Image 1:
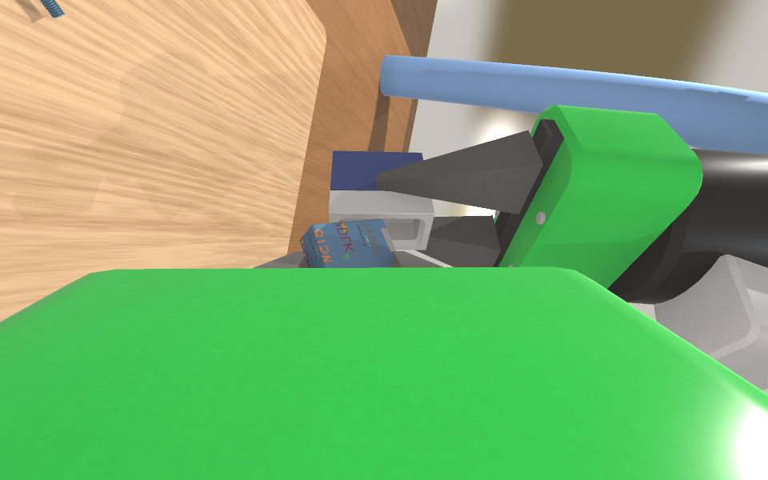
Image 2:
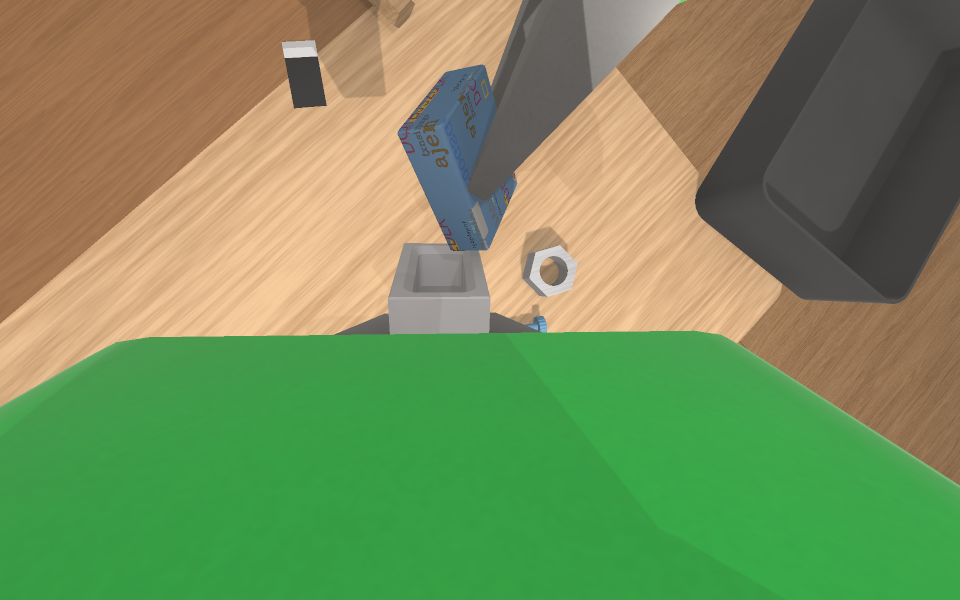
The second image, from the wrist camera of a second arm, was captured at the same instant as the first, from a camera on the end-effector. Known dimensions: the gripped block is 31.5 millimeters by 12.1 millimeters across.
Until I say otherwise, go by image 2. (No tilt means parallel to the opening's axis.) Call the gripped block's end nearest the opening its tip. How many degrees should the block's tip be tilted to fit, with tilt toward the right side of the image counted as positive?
-19°
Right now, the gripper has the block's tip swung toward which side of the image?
Right
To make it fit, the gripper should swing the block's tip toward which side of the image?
Left
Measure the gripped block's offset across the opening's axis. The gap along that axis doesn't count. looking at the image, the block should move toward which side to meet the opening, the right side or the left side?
the left side
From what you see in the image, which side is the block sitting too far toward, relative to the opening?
The right
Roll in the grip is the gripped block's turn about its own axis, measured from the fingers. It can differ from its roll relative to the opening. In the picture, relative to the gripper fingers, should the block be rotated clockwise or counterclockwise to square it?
It should be rotated counterclockwise.
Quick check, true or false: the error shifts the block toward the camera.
False
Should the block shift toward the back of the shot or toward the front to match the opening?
Toward the front
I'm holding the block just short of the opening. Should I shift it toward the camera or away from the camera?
I should shift it toward the camera.
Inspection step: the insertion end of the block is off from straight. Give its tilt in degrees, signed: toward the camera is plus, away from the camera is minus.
-22°
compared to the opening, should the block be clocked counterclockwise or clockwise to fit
counterclockwise
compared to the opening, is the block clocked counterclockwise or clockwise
clockwise
